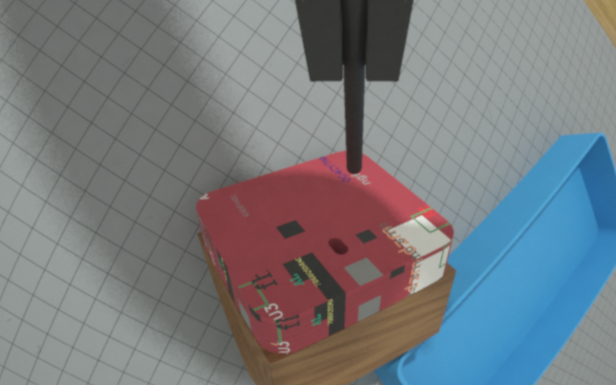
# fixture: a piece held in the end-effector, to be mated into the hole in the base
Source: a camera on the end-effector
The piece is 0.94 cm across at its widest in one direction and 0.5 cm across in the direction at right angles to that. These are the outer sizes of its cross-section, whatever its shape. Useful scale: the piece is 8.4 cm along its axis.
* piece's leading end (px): (354, 161)
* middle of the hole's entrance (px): (337, 245)
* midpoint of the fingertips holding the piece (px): (354, 59)
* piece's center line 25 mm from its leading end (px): (354, 119)
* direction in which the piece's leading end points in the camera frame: [0.00, 0.43, 0.90]
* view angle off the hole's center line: 47.0°
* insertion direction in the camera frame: [-0.04, 0.82, 0.57]
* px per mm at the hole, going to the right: 2.7
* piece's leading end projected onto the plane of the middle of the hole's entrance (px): (350, 244)
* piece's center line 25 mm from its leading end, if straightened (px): (357, 90)
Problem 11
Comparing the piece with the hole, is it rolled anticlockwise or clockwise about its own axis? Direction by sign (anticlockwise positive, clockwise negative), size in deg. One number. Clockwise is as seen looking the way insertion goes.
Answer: -32.9
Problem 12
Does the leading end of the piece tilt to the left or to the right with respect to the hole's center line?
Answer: right
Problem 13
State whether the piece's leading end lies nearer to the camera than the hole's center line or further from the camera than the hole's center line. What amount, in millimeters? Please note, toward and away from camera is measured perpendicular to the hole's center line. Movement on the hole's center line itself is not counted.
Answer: 1 mm further
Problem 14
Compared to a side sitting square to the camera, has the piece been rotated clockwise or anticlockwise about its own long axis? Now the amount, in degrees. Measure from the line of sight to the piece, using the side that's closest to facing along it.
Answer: 0.0°
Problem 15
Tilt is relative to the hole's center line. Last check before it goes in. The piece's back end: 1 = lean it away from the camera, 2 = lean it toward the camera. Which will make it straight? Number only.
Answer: 1
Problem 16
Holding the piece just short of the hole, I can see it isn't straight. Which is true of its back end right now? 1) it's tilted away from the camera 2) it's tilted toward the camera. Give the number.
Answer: 2
